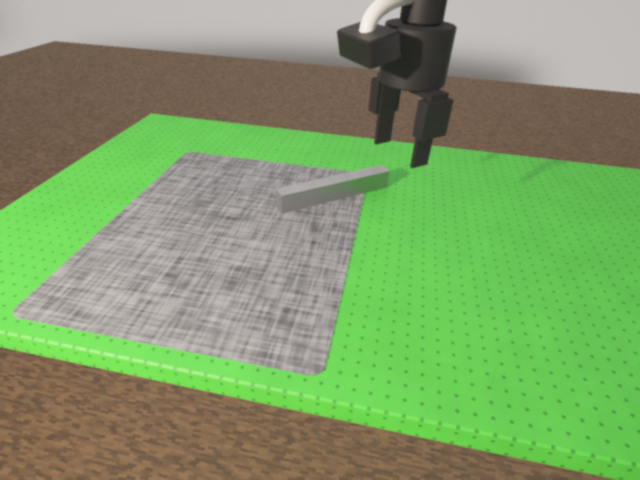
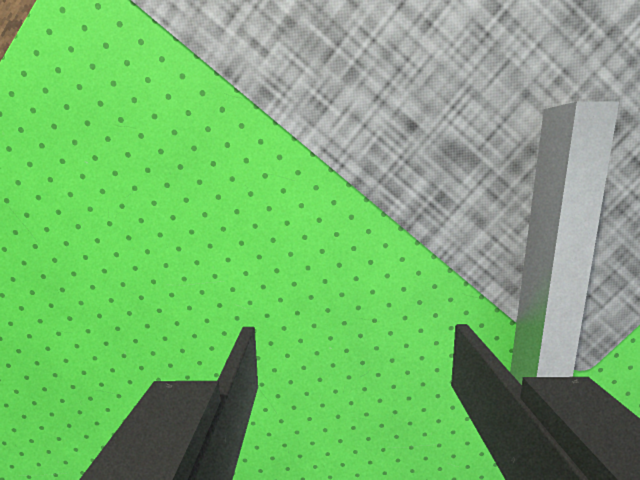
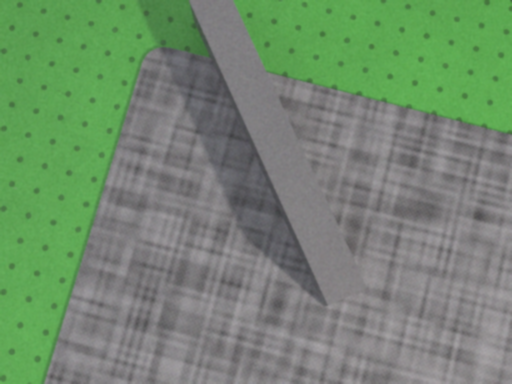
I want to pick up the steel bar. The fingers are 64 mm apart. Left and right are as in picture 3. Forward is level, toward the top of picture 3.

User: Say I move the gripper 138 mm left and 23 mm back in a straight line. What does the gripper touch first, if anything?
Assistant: Nothing
